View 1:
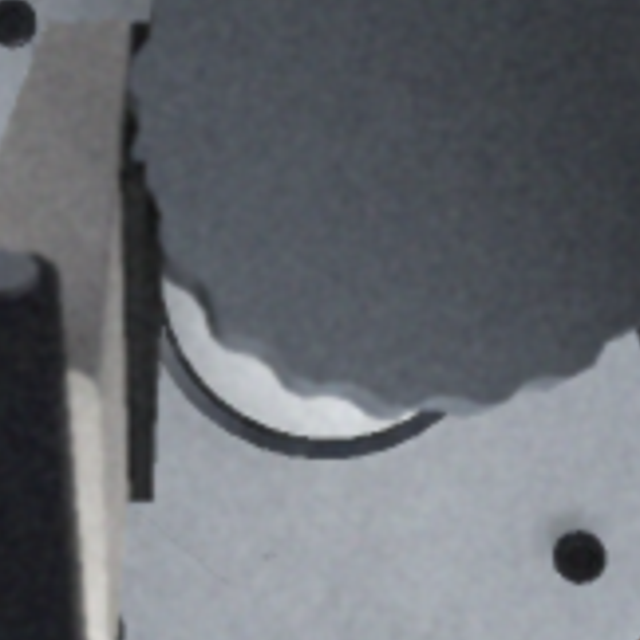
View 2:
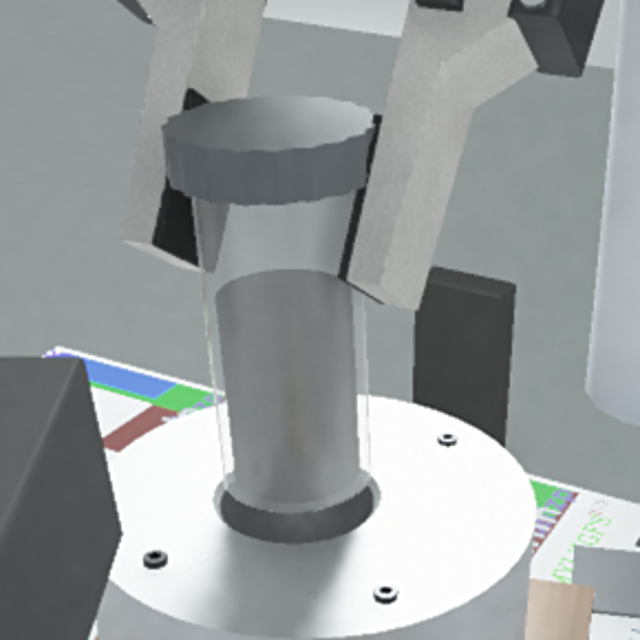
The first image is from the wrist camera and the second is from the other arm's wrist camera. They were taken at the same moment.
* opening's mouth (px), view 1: (323, 275)
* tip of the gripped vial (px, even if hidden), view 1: (325, 276)
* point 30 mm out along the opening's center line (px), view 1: (340, 213)
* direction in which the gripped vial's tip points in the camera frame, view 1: [-0.03, 0.21, 0.98]
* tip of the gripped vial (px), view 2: (298, 477)
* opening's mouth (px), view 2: (297, 495)
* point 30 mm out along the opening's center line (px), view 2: (293, 342)
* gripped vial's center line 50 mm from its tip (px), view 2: (277, 203)
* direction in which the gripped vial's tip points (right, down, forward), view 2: [0.00, 0.88, 0.48]
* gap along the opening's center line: 3.4 mm
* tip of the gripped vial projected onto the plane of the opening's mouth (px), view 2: (298, 493)
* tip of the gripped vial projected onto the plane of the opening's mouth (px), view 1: (324, 282)
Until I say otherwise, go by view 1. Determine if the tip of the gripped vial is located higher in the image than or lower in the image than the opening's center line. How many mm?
lower, 0.6 mm
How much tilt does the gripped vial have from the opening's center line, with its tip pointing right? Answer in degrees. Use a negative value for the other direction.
-3
